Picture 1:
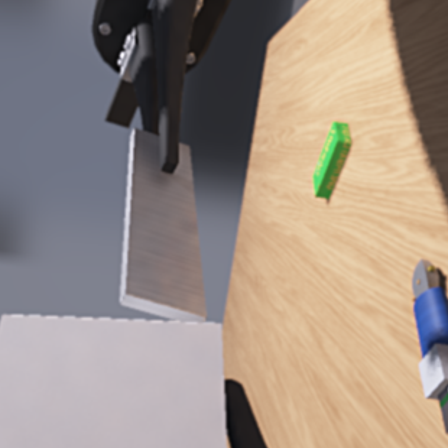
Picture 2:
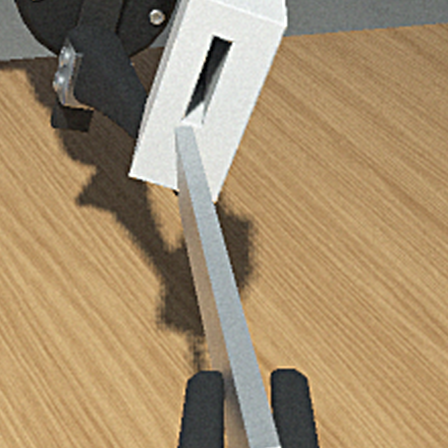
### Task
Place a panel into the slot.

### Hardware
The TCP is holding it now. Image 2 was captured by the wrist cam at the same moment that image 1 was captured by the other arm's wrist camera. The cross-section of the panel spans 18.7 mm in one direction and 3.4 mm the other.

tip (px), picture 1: (163, 311)
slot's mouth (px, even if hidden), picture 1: (90, 342)
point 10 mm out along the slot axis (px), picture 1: (95, 303)
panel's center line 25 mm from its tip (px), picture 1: (162, 242)
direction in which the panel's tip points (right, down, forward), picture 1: [-0.02, 0.58, -0.82]
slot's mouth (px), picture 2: (207, 83)
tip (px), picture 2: (185, 168)
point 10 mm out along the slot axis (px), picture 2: (205, 104)
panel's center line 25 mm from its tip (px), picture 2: (202, 241)
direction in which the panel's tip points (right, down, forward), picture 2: [-0.21, -0.48, 0.85]
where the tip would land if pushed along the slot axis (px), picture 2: (188, 145)
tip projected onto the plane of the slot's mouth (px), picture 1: (162, 347)
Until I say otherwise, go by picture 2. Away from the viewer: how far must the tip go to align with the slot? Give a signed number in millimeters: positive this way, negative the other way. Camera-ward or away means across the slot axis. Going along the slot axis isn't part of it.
-14.5
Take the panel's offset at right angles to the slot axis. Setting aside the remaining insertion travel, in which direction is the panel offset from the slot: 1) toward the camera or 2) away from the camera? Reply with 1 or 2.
2
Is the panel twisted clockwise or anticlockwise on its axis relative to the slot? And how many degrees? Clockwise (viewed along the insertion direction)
anticlockwise, 20 deg
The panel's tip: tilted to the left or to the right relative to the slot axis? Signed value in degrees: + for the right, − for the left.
-11
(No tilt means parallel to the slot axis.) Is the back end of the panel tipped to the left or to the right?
right
